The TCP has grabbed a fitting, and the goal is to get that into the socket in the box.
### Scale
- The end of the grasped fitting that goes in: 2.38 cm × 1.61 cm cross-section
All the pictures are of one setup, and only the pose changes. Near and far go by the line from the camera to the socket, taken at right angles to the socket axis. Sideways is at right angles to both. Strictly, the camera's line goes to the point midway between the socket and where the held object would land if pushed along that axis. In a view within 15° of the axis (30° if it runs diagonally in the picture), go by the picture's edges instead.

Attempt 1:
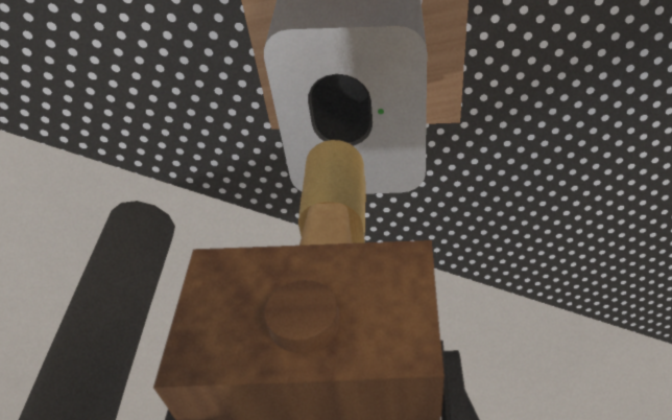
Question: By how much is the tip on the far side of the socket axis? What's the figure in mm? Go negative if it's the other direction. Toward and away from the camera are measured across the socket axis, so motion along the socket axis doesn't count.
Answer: 0.0
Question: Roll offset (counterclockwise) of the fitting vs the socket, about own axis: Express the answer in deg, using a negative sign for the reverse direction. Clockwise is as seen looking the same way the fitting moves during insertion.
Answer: 0
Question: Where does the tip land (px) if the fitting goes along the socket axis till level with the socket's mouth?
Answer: (340,112)

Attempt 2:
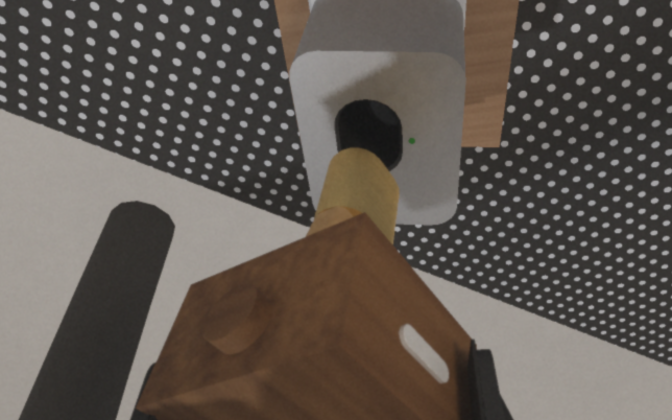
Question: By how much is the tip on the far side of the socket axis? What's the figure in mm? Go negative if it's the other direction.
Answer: 4.6
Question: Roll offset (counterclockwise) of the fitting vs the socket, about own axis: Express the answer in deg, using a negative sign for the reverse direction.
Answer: 30
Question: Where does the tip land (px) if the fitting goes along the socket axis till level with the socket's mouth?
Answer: (369,152)

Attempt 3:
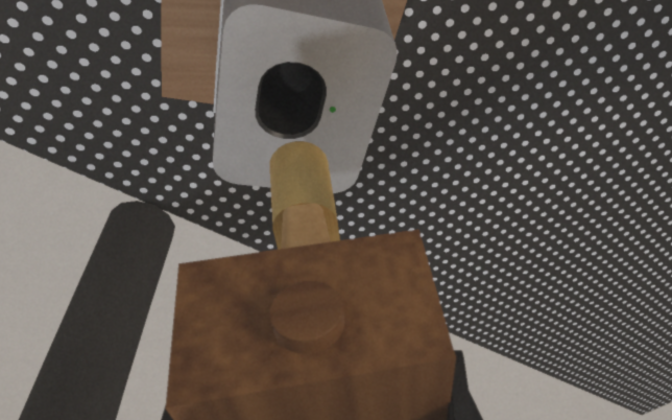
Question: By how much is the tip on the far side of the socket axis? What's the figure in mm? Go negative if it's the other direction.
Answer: 7.3
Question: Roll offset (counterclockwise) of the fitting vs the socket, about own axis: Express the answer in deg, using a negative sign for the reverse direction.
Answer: 17
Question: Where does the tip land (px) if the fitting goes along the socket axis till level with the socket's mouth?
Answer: (296,122)

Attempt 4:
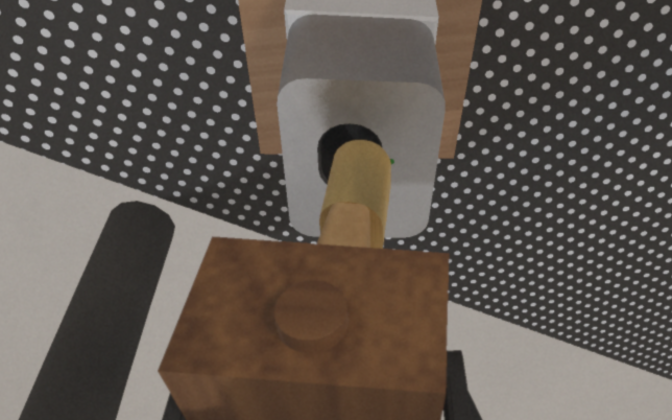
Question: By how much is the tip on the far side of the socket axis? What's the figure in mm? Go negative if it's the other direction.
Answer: -7.6
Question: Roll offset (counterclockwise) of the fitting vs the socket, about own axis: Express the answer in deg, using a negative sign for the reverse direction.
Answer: 3
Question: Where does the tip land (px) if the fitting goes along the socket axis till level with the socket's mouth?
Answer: (363,140)

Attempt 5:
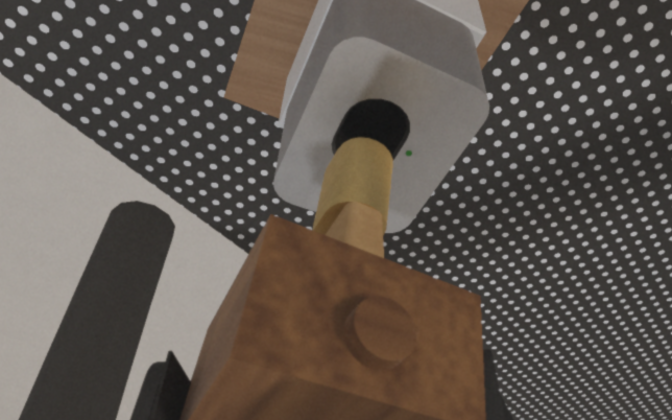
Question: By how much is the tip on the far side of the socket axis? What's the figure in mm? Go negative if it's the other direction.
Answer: 1.9
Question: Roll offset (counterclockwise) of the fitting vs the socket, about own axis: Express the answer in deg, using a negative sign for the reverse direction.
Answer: -2
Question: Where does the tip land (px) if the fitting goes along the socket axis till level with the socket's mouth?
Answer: (359,142)

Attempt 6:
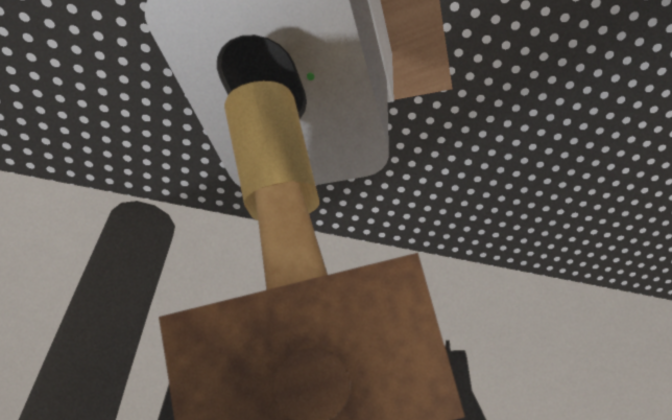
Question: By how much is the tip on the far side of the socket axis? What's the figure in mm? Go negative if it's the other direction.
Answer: -2.4
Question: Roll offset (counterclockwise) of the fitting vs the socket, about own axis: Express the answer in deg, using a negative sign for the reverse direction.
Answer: -10
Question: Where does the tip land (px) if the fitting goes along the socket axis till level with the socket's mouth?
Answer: (269,78)
